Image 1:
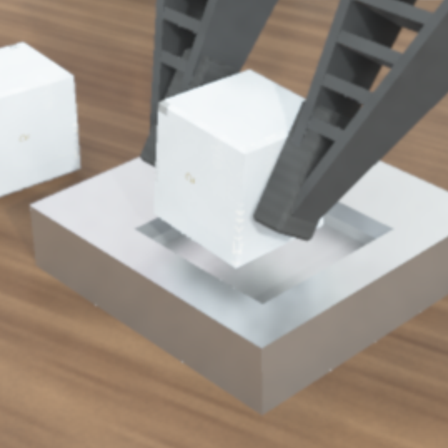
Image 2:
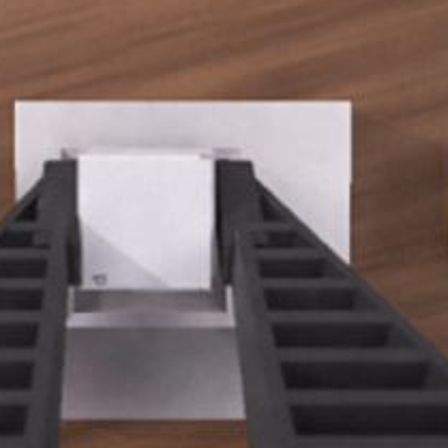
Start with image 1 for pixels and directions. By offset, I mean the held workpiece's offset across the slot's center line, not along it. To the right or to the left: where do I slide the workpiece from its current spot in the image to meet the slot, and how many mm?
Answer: To the right, 4.1 mm
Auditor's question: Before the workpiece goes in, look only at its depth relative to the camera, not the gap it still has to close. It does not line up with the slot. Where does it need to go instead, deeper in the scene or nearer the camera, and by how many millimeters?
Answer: Deeper in the scene, 3.6 mm
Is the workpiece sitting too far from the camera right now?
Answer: No
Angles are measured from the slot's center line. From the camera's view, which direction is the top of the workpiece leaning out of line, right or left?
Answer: Right
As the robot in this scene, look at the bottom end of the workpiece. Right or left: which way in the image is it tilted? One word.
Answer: left
